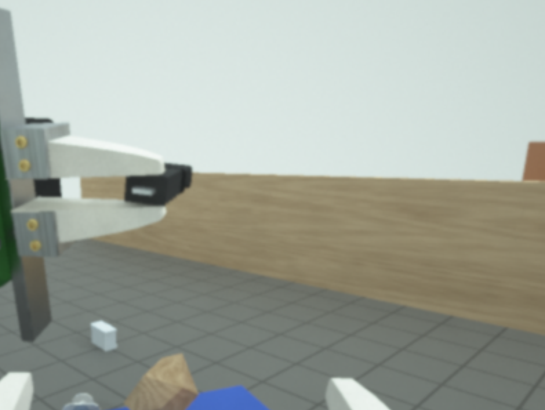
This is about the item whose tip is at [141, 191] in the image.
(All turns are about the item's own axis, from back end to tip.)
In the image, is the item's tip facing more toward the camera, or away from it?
toward
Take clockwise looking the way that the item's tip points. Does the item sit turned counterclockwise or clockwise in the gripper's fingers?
counterclockwise
